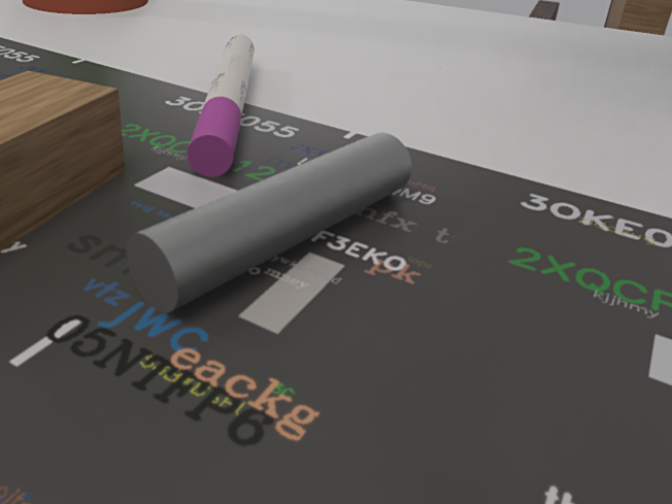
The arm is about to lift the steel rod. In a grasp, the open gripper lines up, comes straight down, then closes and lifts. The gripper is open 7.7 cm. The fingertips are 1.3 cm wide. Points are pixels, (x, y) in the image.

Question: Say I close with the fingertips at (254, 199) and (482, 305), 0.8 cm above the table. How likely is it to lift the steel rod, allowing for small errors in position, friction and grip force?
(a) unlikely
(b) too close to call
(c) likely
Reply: c
